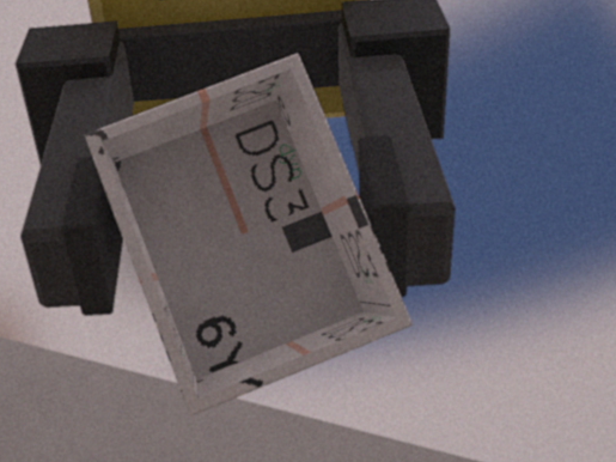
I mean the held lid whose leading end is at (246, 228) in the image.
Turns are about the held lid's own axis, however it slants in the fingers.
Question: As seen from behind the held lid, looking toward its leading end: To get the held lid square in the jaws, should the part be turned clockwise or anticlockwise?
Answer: anticlockwise

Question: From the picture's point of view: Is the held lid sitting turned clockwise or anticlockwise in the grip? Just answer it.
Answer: anticlockwise
